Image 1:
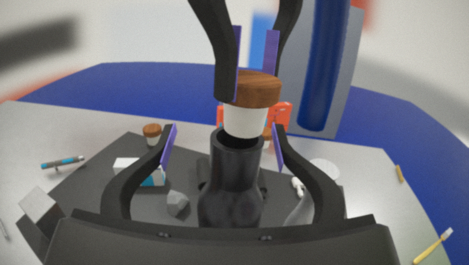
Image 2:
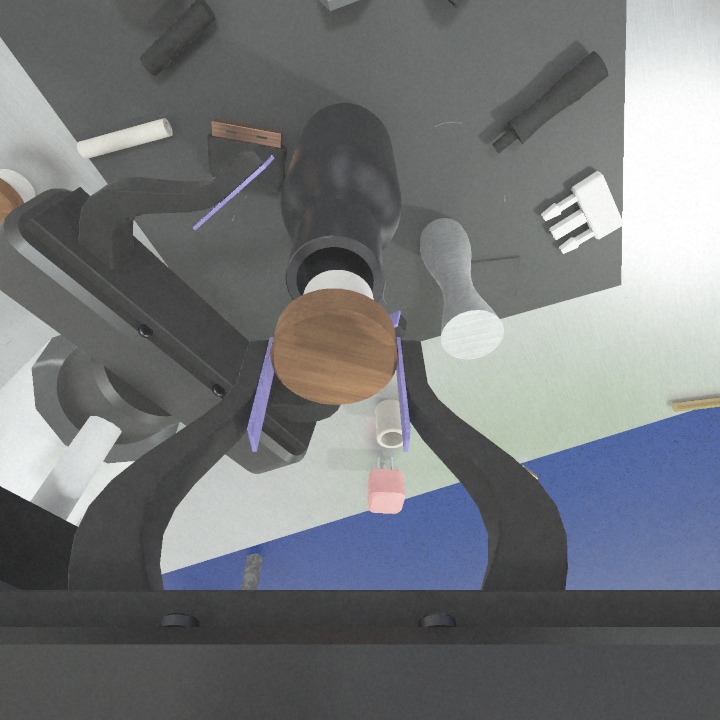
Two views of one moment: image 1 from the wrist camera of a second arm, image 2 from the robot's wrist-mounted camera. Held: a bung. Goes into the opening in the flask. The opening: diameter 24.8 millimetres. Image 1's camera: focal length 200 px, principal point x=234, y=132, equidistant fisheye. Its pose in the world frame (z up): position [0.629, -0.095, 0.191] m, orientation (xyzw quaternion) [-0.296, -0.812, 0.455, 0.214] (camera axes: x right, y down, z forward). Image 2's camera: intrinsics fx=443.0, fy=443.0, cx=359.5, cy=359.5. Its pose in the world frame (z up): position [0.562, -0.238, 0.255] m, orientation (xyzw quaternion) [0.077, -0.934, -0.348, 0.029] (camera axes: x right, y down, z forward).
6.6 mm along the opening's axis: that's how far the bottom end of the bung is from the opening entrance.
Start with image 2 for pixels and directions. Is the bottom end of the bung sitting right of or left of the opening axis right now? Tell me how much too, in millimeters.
1.4 mm right

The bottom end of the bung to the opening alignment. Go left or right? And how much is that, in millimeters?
1.4 mm left

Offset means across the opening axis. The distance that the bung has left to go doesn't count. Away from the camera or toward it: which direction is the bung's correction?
Toward the camera.

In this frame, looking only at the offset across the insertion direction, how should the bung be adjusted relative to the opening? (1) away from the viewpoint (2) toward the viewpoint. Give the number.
2
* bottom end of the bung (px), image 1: x=243, y=128
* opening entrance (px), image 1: x=237, y=137
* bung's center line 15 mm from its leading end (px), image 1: x=246, y=103
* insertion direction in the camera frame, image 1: [-0.08, 0.87, 0.49]
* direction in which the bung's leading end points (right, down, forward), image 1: [-0.08, 0.87, 0.49]
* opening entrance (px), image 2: x=335, y=282
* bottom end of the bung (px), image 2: x=338, y=300
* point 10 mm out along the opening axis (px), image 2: x=333, y=299
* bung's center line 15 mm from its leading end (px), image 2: x=336, y=329
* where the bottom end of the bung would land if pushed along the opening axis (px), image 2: x=339, y=289
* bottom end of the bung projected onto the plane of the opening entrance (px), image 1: x=242, y=138

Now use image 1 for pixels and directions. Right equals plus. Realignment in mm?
-2.8 mm
